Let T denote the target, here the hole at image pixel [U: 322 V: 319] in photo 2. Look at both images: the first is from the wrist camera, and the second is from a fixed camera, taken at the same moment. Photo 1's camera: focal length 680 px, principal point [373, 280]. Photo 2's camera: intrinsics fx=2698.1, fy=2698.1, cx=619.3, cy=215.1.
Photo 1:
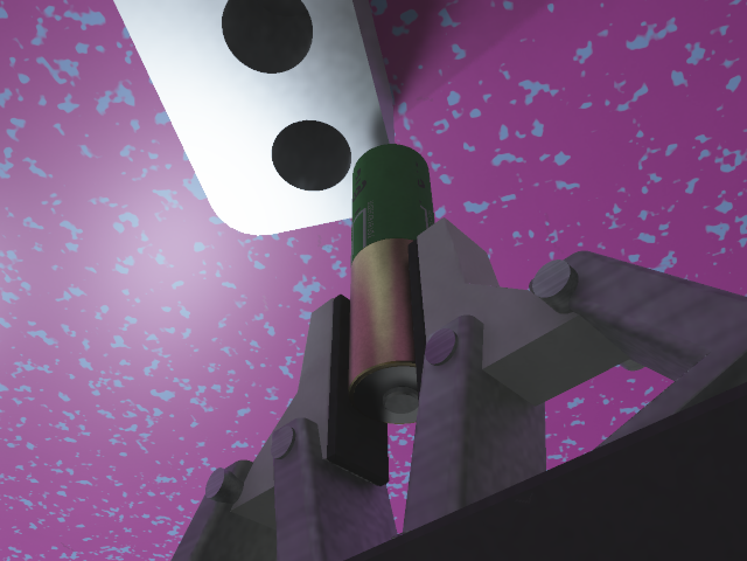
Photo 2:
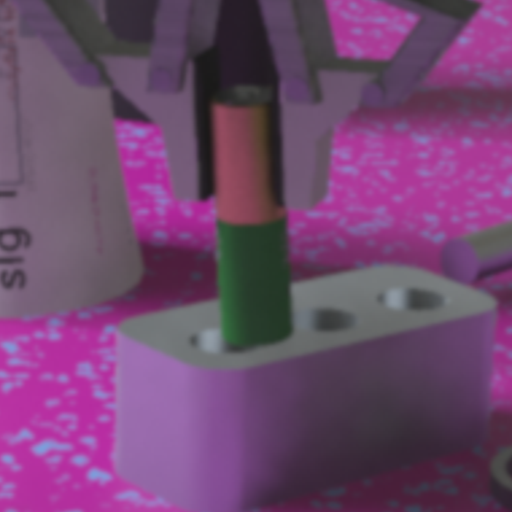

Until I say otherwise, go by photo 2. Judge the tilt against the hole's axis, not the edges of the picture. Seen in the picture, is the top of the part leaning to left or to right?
left
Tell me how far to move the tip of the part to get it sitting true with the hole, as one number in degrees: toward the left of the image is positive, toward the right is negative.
4.3°
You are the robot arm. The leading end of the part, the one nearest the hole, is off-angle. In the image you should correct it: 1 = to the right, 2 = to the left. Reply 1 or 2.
2
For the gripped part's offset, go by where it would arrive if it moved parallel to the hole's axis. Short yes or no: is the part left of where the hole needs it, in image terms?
Yes
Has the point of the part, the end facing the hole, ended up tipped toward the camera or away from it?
Away from it
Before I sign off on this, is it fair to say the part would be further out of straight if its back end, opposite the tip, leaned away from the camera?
No
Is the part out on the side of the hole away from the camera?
No
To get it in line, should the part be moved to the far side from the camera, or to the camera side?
To the far side from the camera, 30 mm.
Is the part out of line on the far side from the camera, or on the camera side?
On the camera side, 30 mm.
